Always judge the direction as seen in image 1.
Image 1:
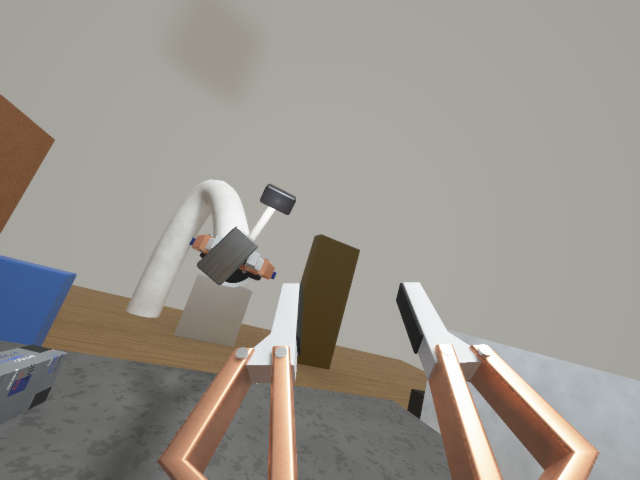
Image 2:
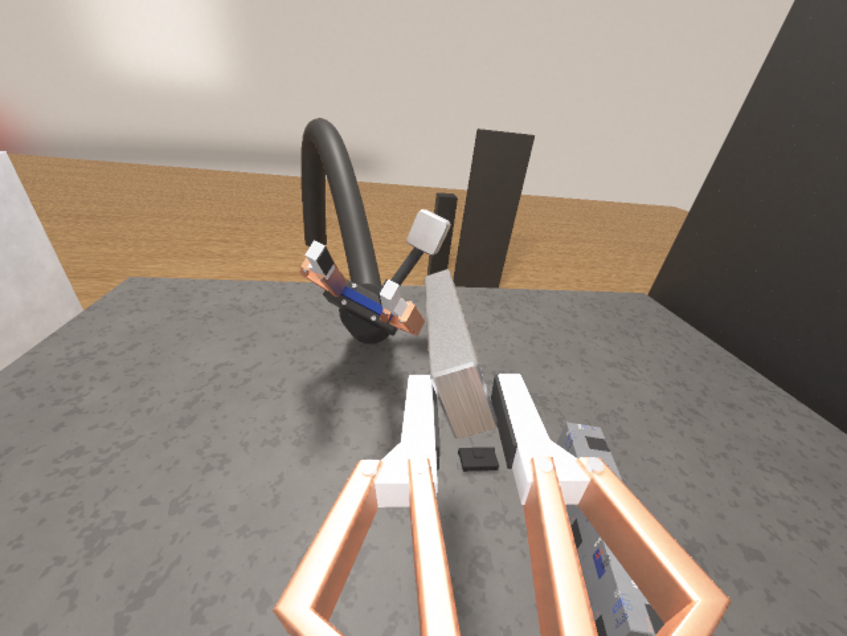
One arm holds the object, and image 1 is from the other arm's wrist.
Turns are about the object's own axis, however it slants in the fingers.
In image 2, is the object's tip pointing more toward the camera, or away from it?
away
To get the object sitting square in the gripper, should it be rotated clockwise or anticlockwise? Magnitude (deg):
19 degrees anticlockwise
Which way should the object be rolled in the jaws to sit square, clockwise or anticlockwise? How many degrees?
19 degrees anticlockwise
